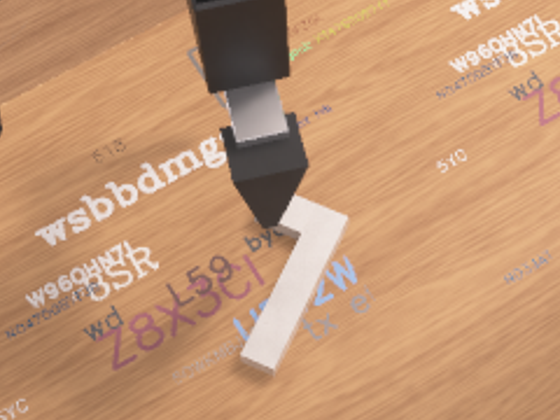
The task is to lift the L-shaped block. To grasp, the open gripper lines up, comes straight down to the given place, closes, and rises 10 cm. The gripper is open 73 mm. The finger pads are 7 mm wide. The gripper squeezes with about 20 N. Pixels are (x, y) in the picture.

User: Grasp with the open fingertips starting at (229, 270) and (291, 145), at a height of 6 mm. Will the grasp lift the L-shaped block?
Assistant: Yes
